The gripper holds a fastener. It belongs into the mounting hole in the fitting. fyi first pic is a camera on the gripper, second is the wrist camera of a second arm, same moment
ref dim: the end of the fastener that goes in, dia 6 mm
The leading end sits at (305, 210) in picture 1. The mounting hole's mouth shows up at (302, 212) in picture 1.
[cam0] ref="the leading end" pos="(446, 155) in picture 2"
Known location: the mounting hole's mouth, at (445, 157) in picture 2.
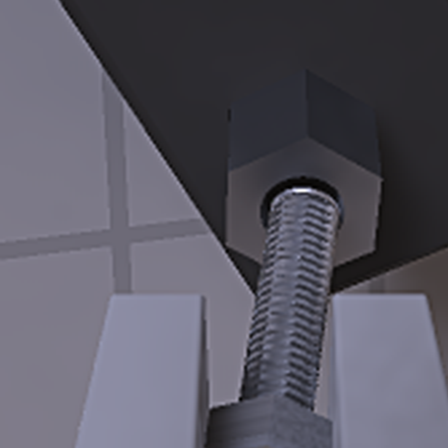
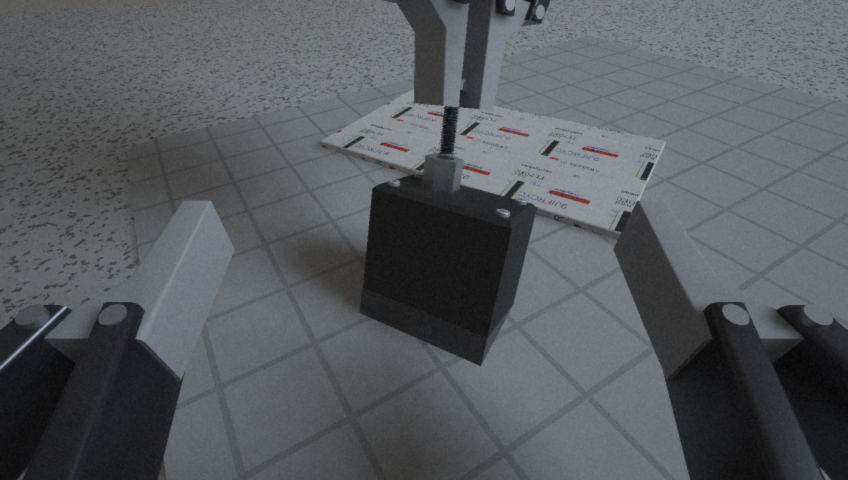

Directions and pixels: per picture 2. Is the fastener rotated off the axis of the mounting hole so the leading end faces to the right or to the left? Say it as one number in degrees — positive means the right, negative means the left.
3
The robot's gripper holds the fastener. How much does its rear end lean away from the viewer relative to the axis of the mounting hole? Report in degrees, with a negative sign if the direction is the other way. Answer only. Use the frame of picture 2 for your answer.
15
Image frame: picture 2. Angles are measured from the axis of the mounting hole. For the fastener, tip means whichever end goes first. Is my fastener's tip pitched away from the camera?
No.
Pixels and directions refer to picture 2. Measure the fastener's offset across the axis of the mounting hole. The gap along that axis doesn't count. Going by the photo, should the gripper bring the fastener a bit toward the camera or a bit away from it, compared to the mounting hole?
A bit away from the camera, 0.8 mm.
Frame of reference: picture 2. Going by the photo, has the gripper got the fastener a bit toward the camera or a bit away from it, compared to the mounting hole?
A bit toward the camera, 0.8 mm.
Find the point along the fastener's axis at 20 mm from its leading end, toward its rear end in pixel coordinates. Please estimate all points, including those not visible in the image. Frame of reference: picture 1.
(276, 401)
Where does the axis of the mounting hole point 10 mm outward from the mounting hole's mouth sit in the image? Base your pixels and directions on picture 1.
(304, 282)
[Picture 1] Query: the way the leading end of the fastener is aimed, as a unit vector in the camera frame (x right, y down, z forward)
[0.12, -0.82, 0.56]
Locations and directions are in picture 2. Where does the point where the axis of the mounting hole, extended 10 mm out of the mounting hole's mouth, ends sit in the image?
(449, 130)
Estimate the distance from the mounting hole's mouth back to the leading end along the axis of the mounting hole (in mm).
0.9 mm
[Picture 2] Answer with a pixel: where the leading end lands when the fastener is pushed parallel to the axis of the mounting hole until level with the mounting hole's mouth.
(445, 158)
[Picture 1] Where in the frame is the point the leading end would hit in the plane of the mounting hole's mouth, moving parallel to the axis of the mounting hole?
(305, 204)
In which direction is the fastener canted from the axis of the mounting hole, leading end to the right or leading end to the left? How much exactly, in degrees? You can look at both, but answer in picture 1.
Right, 8°
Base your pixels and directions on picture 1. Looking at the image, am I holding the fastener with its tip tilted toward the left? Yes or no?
No
